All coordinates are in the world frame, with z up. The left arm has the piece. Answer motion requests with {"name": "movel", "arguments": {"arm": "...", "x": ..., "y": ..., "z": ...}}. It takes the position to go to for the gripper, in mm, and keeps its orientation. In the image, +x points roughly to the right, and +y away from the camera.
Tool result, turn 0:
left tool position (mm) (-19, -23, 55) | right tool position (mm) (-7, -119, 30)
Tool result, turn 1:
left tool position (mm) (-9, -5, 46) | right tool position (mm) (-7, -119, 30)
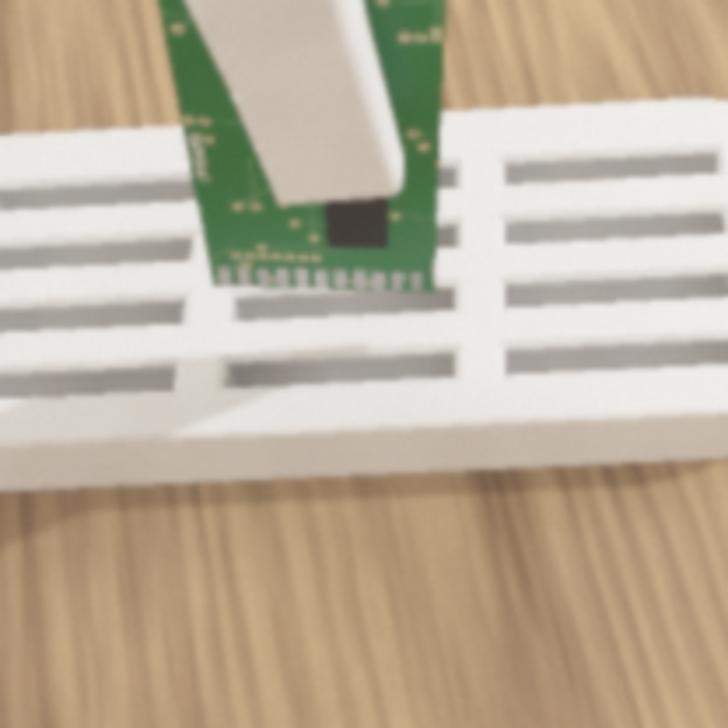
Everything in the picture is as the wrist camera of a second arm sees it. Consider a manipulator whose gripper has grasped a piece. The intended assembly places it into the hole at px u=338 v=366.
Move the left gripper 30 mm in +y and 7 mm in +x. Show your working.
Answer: Now at (-9, -5, 46)
Move by (7, 30, 0)
x: -9 + 7 = -2
y: -5 + 30 = 25
z: 46 + 0 = 46
Final answer: {"name": "movel", "arguments": {"arm": "left", "x": -2, "y": 25, "z": 46}}
